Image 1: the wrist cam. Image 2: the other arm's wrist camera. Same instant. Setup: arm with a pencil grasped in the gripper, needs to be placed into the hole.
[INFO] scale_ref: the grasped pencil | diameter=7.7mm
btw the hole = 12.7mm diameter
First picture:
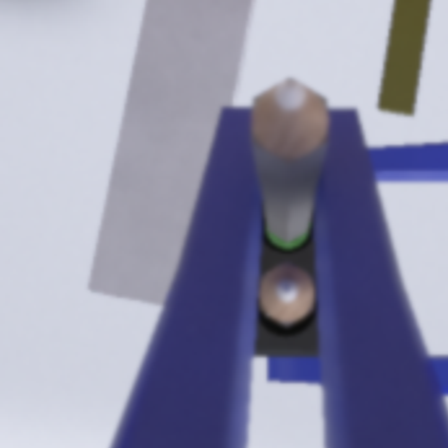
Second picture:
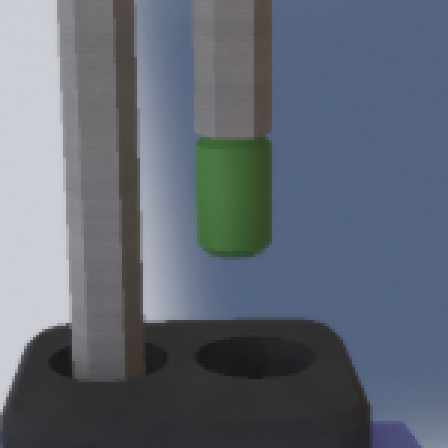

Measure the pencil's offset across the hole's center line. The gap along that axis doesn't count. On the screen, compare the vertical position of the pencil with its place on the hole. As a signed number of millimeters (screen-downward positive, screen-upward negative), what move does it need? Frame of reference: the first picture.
-2 mm
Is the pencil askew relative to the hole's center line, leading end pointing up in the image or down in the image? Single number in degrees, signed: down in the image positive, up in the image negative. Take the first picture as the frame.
0.0
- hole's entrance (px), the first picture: (287, 220)
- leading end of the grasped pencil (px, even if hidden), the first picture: (287, 226)
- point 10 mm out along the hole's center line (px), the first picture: (287, 215)
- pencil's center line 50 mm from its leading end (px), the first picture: (288, 195)
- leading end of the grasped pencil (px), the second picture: (234, 251)
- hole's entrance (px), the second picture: (255, 356)
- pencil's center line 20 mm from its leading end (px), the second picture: (232, 55)
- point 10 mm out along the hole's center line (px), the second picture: (254, 264)
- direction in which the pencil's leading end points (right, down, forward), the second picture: [0.02, 0.97, 0.23]
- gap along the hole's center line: 0.012 m
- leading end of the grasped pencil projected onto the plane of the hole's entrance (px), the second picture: (235, 357)
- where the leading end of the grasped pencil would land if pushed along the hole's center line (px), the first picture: (287, 231)
